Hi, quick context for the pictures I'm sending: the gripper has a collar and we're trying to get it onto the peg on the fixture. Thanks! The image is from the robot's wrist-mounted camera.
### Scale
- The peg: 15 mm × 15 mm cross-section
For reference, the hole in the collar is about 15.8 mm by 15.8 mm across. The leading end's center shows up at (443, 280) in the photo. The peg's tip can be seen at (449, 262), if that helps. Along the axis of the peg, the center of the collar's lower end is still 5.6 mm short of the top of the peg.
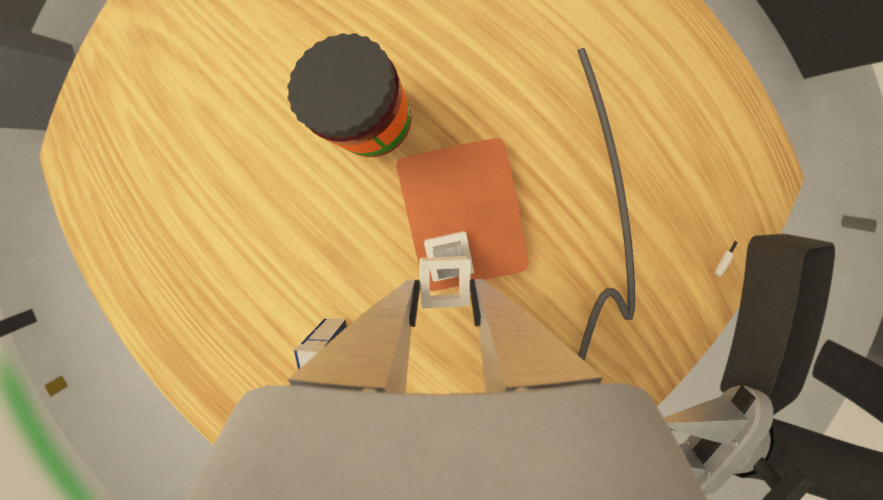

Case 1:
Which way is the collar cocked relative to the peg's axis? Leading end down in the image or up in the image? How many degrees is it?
4° up

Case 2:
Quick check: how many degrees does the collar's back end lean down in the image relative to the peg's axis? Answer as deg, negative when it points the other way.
4

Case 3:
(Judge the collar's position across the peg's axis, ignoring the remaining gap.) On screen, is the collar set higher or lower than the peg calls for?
lower

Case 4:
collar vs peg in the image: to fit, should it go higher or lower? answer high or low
high

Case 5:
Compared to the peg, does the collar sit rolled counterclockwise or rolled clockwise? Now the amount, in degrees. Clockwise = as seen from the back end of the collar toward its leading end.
12° clockwise
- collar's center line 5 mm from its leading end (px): (445, 283)
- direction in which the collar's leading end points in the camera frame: [-0.14, -0.22, 0.97]
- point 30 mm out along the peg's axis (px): (450, 276)
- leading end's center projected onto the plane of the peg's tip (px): (443, 277)
